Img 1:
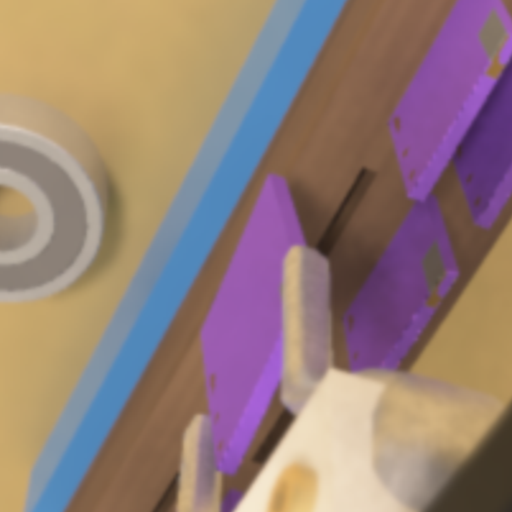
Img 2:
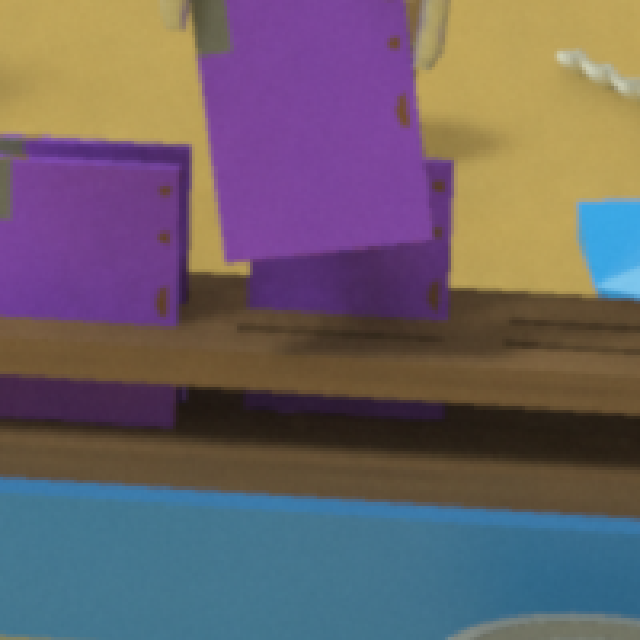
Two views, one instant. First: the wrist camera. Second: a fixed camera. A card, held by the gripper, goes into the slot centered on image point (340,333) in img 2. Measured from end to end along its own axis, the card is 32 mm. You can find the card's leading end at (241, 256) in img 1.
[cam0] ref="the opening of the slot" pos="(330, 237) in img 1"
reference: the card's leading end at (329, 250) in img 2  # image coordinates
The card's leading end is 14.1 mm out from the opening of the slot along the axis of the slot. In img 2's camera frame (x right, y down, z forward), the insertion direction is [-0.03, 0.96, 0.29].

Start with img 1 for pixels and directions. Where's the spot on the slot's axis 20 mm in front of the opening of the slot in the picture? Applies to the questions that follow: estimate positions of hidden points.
(342, 322)

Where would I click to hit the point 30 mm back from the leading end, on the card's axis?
(265, 376)

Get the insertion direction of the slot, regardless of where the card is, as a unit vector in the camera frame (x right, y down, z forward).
[0.01, -0.39, 0.92]

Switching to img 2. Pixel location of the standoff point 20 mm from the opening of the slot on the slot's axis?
(346, 170)

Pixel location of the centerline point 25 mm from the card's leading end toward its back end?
(302, 38)

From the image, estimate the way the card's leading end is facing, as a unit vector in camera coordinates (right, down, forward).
[0.13, 0.95, 0.27]

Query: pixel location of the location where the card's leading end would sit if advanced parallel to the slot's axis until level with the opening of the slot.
(325, 368)

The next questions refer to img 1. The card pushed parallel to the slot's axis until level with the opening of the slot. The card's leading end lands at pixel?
(239, 200)

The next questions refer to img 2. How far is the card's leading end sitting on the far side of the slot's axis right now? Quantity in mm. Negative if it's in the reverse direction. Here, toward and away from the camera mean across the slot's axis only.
-14.2

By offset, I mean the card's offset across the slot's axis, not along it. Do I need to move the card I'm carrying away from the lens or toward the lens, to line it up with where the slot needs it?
I need to move it away from the lens.

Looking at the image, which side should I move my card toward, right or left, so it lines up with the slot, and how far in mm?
Right, 1.6 mm

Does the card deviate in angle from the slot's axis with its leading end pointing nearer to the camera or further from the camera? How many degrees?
nearer, 0.8°

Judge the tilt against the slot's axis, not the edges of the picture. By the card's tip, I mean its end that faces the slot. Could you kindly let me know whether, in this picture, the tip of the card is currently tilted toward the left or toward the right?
The tip is tilted toward the right.

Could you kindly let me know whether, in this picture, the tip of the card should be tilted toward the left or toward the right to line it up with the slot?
The tip should be tilted toward the left.

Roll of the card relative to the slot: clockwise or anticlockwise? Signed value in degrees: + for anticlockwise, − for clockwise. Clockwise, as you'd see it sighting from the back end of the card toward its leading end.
3.3
